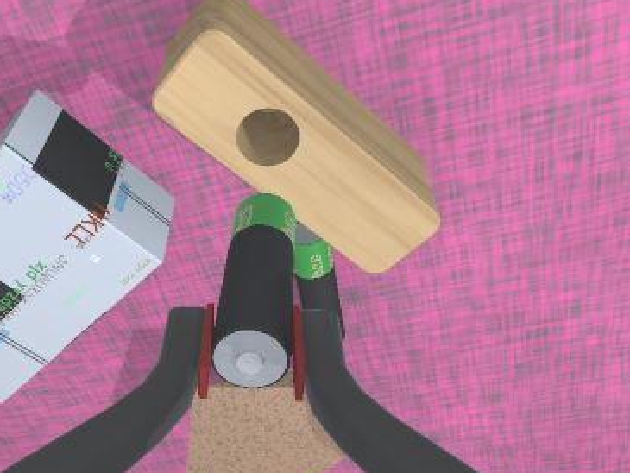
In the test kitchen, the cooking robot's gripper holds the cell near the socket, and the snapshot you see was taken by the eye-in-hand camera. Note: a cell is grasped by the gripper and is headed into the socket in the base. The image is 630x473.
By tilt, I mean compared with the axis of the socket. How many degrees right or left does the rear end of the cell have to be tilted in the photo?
2.2° right.

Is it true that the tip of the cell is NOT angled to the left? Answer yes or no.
yes

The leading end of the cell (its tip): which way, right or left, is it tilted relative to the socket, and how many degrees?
Right, 2.2°

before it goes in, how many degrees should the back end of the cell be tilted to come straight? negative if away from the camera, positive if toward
-5.3°

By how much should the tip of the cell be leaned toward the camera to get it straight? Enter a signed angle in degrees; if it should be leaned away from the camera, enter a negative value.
5.3°

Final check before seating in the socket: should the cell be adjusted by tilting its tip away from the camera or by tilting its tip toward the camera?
It should be adjusted by tilting its tip 5.3° toward the camera.

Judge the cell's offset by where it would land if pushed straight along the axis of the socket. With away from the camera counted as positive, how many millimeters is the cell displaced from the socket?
2.9 mm
